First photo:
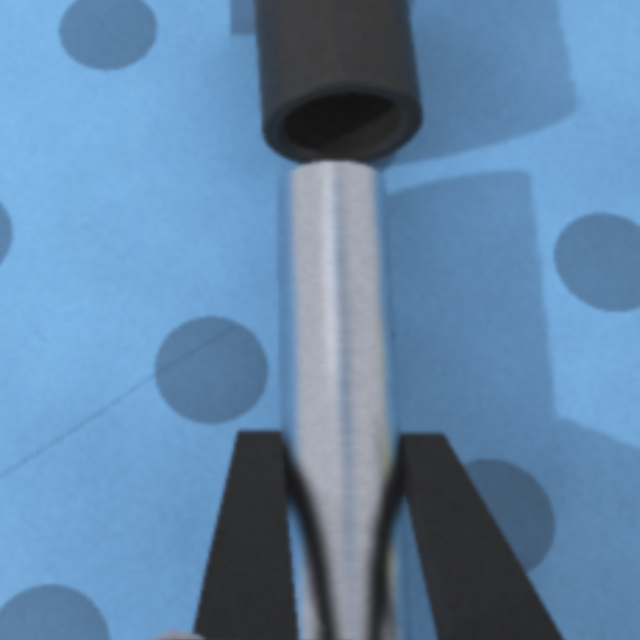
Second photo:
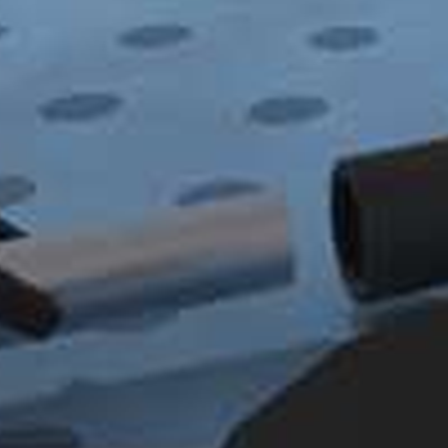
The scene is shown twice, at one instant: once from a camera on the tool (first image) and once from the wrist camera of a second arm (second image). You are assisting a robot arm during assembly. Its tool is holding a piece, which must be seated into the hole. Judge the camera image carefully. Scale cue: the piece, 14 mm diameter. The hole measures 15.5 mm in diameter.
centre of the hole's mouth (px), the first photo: (342, 128)
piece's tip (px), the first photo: (330, 187)
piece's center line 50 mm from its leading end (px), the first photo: (345, 587)
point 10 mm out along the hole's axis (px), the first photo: (349, 195)
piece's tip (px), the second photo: (284, 237)
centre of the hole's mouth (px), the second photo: (348, 231)
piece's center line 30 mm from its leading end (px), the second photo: (72, 280)
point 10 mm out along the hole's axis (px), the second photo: (281, 245)
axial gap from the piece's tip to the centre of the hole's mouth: 9 mm
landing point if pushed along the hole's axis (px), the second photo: (343, 225)
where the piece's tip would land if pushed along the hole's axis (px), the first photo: (325, 129)
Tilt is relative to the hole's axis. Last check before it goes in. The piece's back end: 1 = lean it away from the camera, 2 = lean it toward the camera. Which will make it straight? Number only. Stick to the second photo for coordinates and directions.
2
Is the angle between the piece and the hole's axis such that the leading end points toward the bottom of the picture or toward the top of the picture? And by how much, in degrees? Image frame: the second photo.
0°
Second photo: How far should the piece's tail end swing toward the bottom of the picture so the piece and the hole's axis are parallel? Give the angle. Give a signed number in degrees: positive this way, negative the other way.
0
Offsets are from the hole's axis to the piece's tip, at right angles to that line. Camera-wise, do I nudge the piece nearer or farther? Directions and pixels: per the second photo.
nearer
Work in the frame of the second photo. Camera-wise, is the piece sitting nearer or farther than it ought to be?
farther
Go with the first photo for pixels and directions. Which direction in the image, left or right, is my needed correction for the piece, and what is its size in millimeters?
Right, 2 mm
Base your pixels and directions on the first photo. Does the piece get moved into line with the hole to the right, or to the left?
right
